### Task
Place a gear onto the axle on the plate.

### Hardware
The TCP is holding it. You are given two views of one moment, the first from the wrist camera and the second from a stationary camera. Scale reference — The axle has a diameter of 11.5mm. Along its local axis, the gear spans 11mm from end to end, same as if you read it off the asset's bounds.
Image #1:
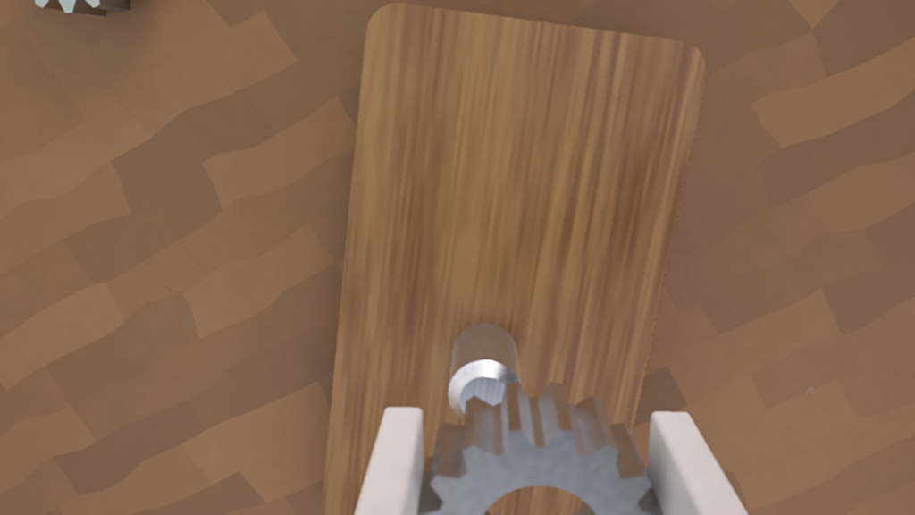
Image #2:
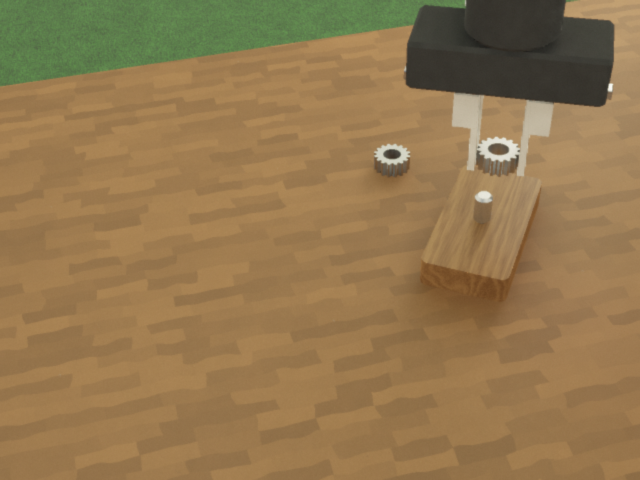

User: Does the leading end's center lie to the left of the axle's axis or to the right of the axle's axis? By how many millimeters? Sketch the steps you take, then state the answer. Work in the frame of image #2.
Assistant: Leading end at (496, 164), axle at (484, 194)
Gap along the axis ≈ 24.2 mm
Pushed straight on, it lands at (493, 195)
Its miss has a component of 9.1 px right
Scale that way ≈ 1.59 px/mm
Offset = 9.1 / 1.59 = 5.7 mm
Answer: Right, 5.7 mm

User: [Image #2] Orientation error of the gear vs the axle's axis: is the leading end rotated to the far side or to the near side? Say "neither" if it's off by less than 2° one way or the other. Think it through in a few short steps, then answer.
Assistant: If it were straight, the gear would be seen about 55° from end-on
It's seen about 55° from end-on
Its tail end leans 55 - 55 = 0°
Answer: neither
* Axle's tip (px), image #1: (484, 399)
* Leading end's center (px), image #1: (532, 482)
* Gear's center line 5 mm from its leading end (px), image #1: (535, 506)
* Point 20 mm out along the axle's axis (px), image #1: (484, 470)
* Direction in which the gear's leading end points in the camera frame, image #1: [0.04, -0.25, 0.97]
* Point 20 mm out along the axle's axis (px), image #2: (487, 169)
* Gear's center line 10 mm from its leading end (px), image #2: (498, 151)
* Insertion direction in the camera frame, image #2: [0.03, 0.76, 0.65]
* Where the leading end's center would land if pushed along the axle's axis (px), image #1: (522, 394)
